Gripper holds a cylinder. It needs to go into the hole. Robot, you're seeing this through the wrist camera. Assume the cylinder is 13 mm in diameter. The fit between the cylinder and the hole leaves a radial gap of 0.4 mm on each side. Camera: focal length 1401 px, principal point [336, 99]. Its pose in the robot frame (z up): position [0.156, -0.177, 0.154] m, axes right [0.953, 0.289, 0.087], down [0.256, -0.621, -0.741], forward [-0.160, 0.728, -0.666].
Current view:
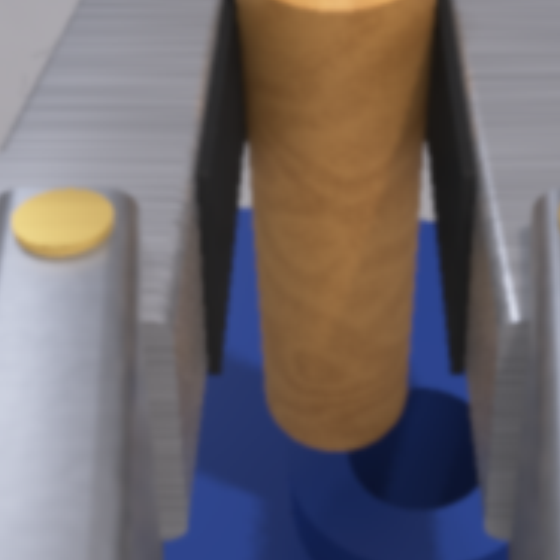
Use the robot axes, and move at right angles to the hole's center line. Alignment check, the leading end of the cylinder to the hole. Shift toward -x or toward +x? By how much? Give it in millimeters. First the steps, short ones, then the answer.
Move to the right ≈ 7.5 mm, along [0.94, 0.32, 0.15]
Move further from the camera ≈ -1.8 mm, along [-0.32, 0.95, -0.03]
x: 7.5 × 0.94 + -1.8 × -0.32 = 7.6 mm
So: +x, 7.6 mm
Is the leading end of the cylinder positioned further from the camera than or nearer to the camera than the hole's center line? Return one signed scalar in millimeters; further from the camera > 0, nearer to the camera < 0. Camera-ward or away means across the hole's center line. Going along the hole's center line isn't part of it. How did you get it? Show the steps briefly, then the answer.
Tip at [335, 391], hole at [420, 446]
Gap along the axis ≈ 6.9 mm
Pushed straight in, it lands at [340, 436]
Its miss has a component of 15.5 px further from the camera
Scale that way ≈ 8.8 px/mm
Offset = 15.5 / 8.8 = 1.8 mm
So: 1.8
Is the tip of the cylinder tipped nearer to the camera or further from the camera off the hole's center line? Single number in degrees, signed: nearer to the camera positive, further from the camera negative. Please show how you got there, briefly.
If it were straight, the cylinder would be seen about 38° from end-on
It's seen about 30° from end-on
Its tail end leans 38 - 30 = 8° nearer to the camera, so its tip points further from the camera
So: -8
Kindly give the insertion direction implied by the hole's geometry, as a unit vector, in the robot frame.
[0.15, 0.02, -0.99]
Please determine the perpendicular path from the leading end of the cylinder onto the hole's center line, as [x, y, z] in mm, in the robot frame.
[7.6, 0.7, 1.1]
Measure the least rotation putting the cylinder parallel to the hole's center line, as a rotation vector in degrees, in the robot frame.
[-6, -6, -1]
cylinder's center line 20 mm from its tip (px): [335, 267]
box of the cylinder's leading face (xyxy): [276, 340, 395, 446]
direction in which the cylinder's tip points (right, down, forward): [0.00, 0.66, 0.75]
